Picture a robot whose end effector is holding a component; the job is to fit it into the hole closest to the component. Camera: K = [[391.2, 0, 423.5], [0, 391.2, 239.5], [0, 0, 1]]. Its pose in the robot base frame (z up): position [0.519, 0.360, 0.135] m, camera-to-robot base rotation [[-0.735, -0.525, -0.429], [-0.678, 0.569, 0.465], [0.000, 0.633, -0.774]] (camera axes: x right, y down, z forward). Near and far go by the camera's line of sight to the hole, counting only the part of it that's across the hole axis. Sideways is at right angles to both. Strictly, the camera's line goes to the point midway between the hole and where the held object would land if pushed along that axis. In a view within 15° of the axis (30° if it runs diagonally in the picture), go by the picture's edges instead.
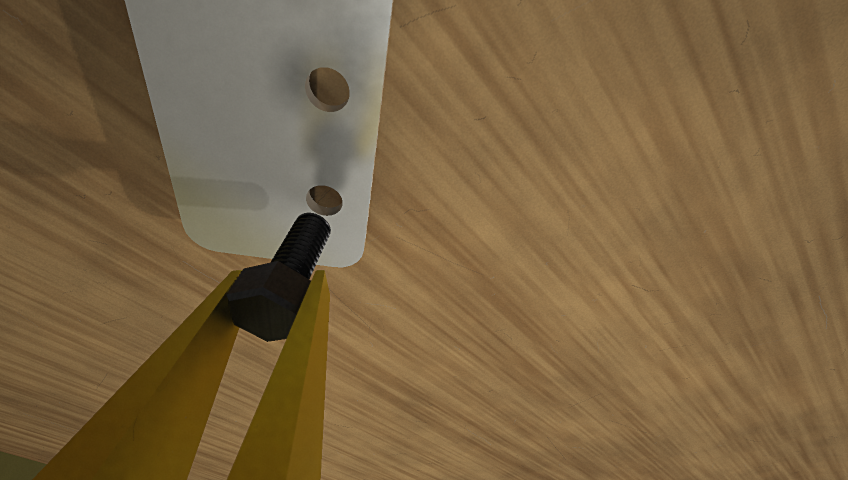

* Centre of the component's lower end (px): (313, 226)
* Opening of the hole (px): (324, 201)
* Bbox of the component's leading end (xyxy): [296, 212, 331, 240]
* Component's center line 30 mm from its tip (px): (277, 294)
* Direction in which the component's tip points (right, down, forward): [0.10, -0.63, 0.77]
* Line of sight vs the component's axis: 43°
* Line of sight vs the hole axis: 36°
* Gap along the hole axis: 14 mm
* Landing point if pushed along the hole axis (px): (322, 201)
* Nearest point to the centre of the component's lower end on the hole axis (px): (315, 225)
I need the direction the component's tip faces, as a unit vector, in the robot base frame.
[-0.07, -0.07, -0.99]
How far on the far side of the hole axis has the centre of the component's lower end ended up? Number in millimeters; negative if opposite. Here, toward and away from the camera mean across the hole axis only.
1
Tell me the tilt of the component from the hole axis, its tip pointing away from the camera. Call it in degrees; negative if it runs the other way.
-2
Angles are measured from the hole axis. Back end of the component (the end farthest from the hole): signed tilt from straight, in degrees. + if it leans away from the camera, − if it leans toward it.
2°
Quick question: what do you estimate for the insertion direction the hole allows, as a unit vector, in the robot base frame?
[0.00, 0.00, -1.00]
